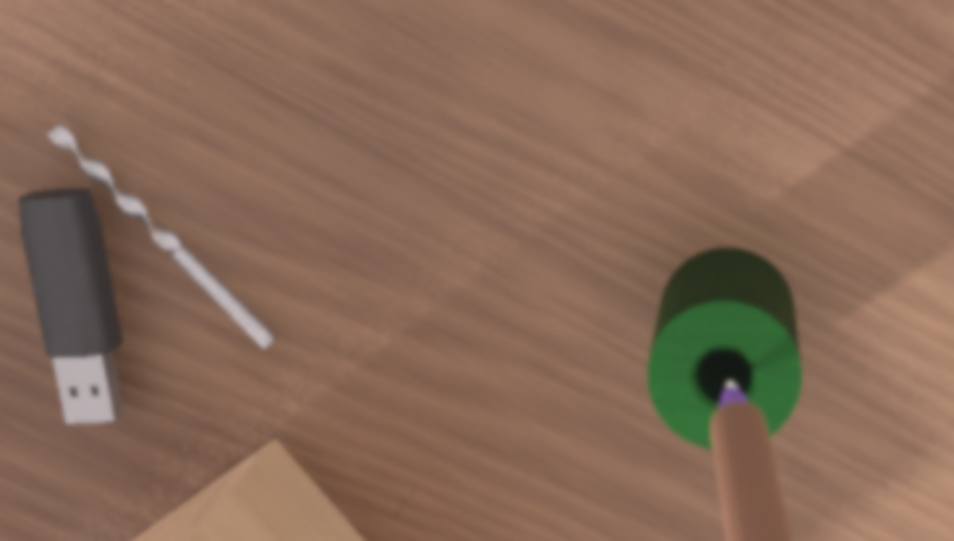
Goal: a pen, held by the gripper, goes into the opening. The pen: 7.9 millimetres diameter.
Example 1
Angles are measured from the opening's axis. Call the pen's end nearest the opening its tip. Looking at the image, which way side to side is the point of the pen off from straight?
Left
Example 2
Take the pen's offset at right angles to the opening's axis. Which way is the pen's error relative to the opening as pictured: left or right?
Right
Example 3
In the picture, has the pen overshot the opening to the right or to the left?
It has overshot to the right.
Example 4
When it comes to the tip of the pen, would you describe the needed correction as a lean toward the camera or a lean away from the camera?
Away
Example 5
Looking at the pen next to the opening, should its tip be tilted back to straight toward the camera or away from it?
Its tip should be tilted back away from the camera.
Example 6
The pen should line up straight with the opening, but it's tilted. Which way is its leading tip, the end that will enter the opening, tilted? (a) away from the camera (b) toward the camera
b
